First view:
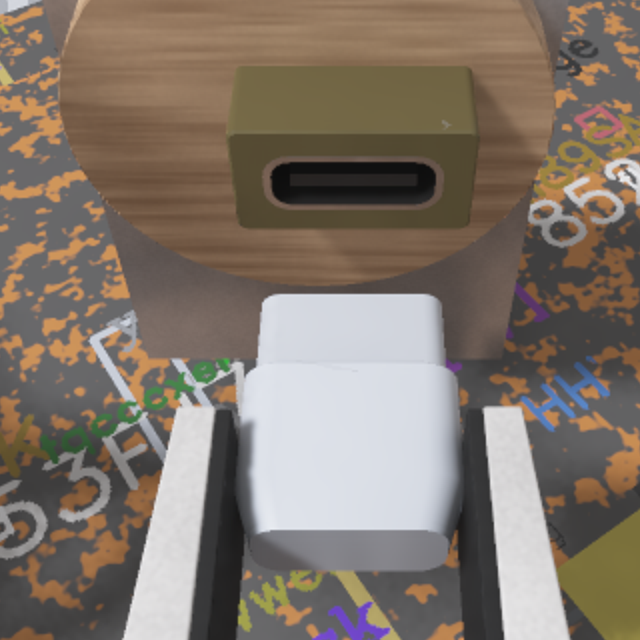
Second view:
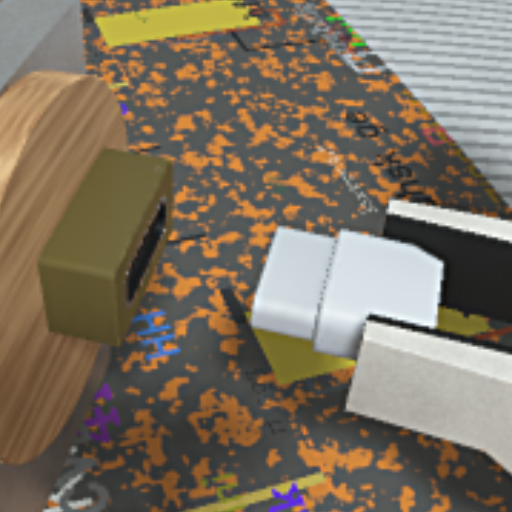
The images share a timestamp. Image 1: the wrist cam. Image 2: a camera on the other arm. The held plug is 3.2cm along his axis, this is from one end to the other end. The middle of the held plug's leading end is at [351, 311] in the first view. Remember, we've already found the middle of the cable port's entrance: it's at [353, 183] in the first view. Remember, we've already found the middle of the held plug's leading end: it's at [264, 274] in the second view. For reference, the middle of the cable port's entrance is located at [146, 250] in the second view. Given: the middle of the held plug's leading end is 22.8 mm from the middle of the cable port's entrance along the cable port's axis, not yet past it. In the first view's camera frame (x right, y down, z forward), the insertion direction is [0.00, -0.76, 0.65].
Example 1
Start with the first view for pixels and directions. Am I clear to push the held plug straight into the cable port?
Yes. It's lined up and straight, so slide it straight in.
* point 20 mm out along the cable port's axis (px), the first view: [352, 294]
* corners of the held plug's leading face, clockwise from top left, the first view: [260, 292], [442, 292], [439, 329], [265, 329]
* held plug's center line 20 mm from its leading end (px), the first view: [350, 452]
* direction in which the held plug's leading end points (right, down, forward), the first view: [0.00, -0.76, 0.65]
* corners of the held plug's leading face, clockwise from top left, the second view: [279, 220], [276, 250], [249, 332], [252, 303]
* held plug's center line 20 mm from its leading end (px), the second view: [370, 298]
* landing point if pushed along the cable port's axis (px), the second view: [146, 250]
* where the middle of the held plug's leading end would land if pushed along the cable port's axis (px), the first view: [353, 183]
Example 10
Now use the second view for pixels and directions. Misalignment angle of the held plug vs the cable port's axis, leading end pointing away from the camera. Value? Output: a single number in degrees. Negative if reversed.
0
